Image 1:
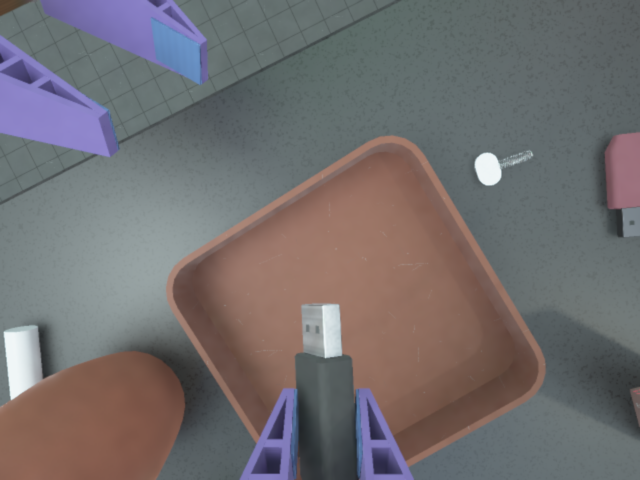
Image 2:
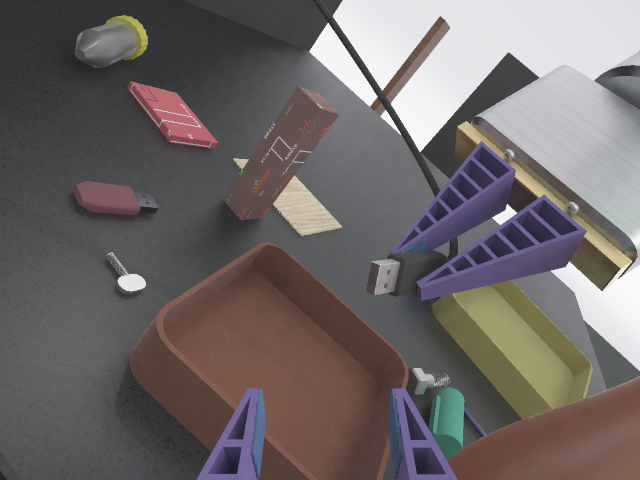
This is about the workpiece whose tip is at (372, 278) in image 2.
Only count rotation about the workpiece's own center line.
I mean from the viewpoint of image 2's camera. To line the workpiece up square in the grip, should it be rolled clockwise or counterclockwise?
clockwise
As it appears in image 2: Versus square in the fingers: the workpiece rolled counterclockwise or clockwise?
counterclockwise
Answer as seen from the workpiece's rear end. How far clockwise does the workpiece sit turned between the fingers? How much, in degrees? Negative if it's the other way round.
28
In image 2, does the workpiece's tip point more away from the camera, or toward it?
toward
